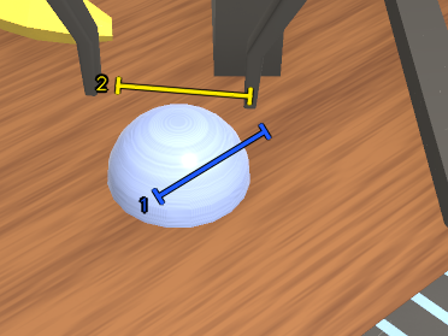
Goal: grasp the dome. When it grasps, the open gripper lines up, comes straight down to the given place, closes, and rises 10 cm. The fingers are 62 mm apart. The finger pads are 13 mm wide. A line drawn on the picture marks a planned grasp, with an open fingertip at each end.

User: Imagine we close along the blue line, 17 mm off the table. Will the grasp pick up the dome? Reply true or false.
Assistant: false
